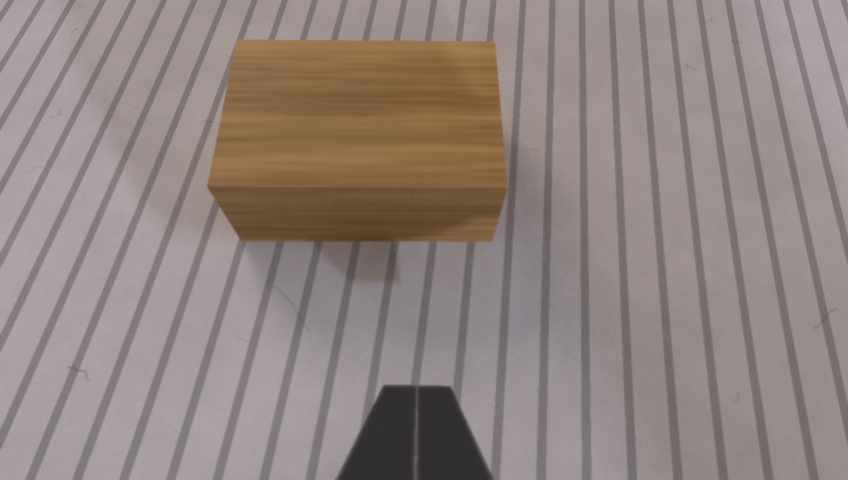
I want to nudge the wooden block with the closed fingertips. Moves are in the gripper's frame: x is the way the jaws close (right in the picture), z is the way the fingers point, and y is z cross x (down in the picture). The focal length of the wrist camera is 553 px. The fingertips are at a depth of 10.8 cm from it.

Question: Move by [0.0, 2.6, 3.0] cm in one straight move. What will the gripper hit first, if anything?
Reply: The table

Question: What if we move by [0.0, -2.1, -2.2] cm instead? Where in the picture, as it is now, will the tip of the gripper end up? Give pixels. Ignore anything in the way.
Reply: [417, 350]
